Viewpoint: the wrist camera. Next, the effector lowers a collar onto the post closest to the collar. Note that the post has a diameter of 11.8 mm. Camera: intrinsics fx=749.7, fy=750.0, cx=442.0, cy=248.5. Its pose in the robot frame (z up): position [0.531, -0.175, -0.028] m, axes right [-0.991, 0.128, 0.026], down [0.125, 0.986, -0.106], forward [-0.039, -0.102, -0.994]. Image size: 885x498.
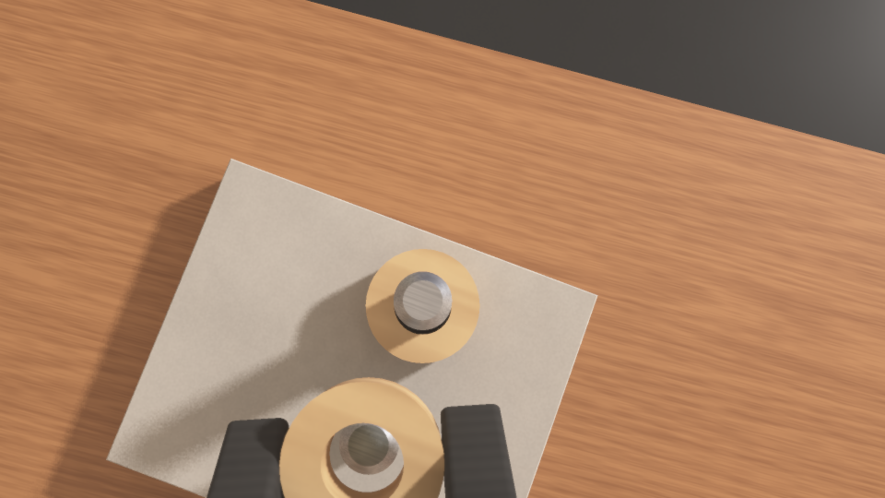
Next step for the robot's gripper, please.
It's lined up and straight, so guide it straight on.
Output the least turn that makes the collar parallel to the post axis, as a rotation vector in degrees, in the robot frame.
[0, 0, 0]
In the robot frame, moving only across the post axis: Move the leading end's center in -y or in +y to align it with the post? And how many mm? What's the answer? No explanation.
0.4 mm -y
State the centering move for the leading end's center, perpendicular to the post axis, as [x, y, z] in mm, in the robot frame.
[0.3, -0.4, 0.0]
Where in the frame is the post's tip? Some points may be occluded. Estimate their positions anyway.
(368, 445)
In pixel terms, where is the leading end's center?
(367, 453)
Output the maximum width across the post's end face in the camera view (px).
42
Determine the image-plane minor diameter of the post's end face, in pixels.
40
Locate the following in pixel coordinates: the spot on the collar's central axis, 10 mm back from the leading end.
(363, 462)
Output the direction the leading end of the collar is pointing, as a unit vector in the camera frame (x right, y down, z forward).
[-0.03, 0.11, 0.99]
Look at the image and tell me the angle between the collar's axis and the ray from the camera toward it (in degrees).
9.9
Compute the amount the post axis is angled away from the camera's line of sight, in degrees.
9.5
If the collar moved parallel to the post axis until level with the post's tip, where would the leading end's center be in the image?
(370, 447)
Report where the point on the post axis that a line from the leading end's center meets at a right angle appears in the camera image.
(365, 451)
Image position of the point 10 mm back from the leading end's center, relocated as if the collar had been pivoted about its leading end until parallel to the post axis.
(363, 462)
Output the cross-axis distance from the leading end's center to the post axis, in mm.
0.5
